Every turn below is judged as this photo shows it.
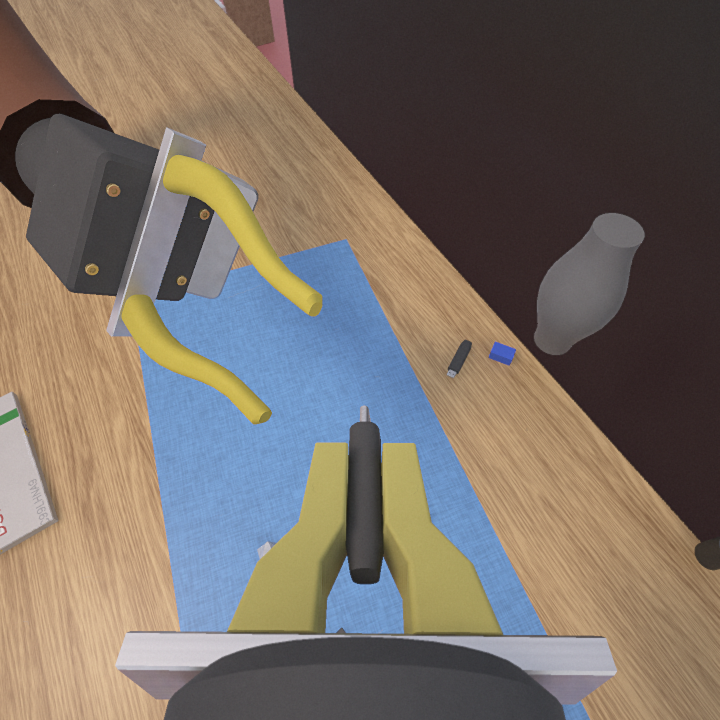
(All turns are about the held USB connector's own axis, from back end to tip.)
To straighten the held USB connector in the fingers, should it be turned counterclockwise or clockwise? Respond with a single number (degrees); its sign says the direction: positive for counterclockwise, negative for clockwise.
-7
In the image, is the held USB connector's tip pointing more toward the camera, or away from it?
Away
